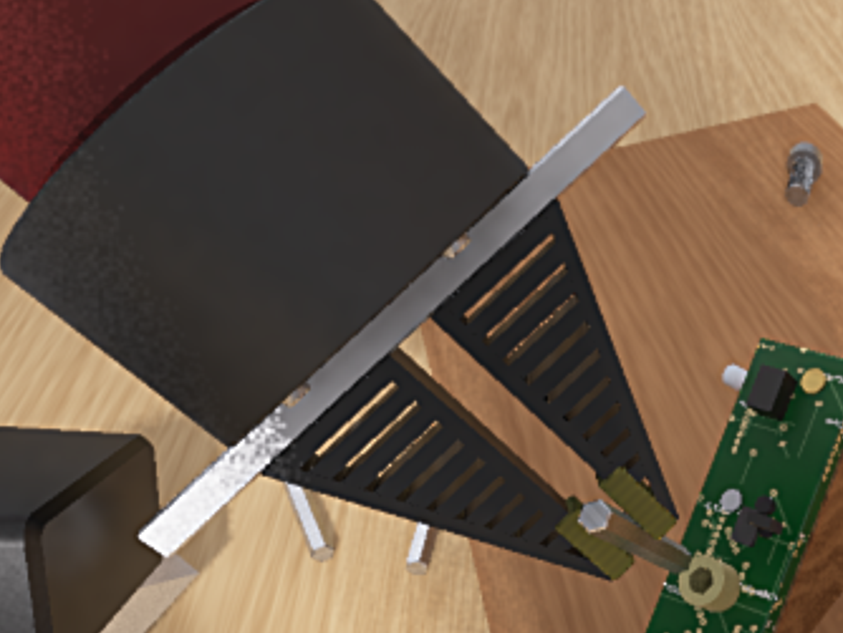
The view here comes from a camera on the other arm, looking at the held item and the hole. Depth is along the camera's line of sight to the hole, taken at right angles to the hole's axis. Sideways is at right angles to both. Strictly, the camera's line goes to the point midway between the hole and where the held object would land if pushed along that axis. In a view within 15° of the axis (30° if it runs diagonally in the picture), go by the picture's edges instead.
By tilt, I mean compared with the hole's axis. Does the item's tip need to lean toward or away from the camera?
It needs to lean toward the camera.
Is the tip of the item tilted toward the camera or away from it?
away
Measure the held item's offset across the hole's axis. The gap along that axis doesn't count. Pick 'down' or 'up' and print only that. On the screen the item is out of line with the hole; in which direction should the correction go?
down
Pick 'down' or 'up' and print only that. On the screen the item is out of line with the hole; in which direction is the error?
up
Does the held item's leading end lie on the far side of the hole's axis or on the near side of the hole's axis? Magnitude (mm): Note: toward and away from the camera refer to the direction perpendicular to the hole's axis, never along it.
2.0 mm to the near side
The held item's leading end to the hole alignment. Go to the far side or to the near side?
Far side
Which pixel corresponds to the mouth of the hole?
(700, 580)
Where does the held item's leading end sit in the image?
(679, 560)
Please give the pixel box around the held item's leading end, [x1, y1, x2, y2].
[666, 547, 692, 573]
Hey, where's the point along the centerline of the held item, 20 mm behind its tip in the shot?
(647, 543)
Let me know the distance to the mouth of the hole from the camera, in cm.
25.1 cm
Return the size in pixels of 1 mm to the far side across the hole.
3.6
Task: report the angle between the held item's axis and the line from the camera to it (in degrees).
21
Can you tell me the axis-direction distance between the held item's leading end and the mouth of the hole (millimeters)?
14.8
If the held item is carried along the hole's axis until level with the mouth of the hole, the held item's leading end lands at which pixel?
(711, 574)
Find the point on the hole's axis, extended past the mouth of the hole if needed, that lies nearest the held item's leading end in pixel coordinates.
(668, 566)
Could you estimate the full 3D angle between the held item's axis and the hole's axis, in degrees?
12
